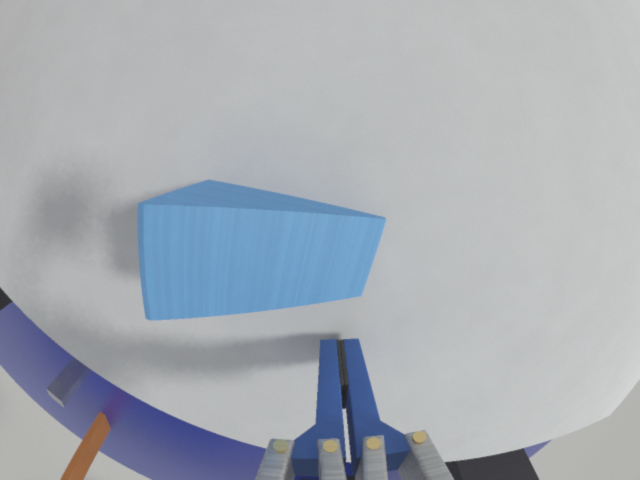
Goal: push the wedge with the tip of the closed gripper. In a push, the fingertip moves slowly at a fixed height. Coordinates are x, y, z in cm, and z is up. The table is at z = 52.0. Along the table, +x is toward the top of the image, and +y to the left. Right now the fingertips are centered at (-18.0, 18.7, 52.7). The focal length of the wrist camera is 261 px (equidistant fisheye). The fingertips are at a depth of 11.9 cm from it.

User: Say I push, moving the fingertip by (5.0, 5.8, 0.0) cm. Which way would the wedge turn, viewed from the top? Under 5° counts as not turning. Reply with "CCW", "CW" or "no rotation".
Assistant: CW

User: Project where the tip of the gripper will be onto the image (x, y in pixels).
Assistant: (203, 258)

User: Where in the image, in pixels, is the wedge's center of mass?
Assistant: (252, 247)

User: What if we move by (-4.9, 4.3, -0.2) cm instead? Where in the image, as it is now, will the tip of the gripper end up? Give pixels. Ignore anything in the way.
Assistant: (264, 404)

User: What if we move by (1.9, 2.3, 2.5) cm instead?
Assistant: (282, 362)

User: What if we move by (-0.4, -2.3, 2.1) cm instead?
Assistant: (391, 387)
